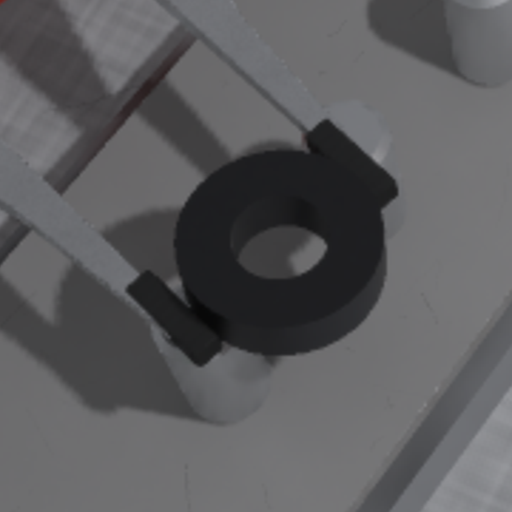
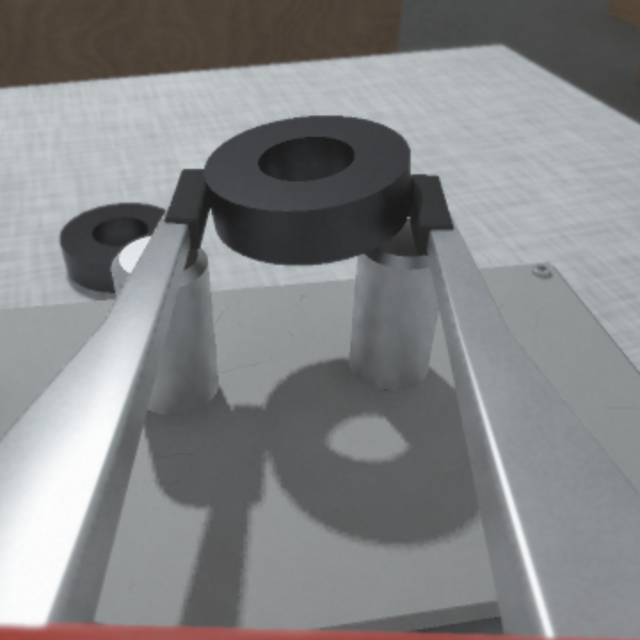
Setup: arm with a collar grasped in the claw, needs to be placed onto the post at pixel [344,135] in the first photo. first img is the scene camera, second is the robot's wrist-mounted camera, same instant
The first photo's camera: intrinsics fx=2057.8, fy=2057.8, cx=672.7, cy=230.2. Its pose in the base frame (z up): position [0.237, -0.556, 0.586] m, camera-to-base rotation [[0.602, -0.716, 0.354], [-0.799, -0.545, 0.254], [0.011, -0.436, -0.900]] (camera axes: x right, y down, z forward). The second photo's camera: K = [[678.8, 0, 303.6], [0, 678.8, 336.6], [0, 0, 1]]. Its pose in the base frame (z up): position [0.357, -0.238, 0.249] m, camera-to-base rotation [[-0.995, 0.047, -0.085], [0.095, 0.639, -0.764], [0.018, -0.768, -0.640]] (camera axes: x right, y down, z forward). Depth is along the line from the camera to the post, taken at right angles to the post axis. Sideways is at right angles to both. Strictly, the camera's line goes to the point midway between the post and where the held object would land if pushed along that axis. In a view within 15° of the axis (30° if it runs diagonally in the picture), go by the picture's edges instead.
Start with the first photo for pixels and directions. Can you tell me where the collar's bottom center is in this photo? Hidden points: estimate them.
(285, 266)
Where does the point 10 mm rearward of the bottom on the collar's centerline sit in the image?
(281, 243)
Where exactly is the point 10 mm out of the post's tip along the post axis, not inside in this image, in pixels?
(339, 113)
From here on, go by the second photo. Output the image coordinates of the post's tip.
(159, 255)
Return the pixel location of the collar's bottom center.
(311, 210)
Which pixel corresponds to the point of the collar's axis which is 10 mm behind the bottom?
(307, 170)
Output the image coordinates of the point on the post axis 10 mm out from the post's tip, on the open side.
(153, 214)
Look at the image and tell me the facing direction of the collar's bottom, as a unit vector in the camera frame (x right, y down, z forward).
[0.09, 0.76, 0.65]
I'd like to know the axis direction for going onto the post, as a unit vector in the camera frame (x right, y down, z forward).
[-0.02, 0.77, 0.64]
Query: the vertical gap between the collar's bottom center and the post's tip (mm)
2.6 mm
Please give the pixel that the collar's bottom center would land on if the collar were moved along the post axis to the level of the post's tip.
(311, 220)
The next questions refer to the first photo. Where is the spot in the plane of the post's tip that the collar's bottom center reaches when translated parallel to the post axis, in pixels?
(286, 271)
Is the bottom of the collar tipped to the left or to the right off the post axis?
left
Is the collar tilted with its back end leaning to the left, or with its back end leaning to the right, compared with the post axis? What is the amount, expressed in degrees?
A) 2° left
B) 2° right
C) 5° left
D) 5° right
D
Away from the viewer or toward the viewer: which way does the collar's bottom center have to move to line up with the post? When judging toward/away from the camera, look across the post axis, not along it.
away
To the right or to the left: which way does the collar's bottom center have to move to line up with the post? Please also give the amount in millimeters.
right, 21.7 mm
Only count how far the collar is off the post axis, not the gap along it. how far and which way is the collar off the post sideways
21.7 mm left
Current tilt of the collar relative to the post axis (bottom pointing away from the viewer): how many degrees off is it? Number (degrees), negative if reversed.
-4
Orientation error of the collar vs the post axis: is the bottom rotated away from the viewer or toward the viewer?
toward
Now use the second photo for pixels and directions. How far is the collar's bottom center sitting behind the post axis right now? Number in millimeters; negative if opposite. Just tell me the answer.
12.3
